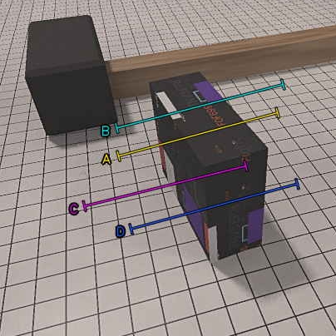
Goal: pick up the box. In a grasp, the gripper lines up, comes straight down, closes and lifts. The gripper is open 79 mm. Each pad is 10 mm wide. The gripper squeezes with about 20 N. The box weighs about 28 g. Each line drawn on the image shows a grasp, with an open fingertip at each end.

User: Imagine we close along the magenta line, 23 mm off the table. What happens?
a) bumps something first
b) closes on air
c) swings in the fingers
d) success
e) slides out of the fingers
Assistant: d
